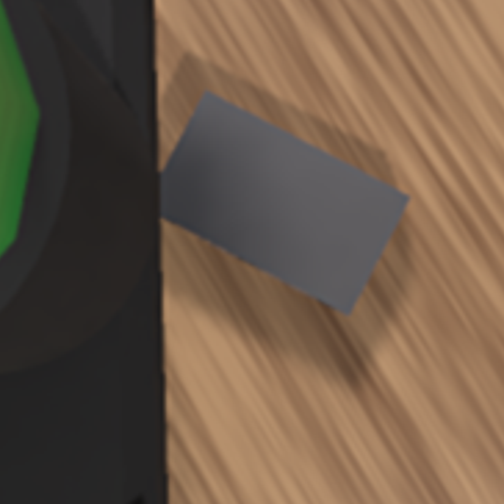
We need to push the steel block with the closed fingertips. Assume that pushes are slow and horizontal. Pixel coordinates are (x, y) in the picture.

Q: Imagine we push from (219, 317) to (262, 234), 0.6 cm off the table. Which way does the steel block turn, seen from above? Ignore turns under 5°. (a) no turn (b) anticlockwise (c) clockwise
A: a

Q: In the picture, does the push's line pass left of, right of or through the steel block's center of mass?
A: Through it

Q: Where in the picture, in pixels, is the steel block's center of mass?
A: (278, 205)
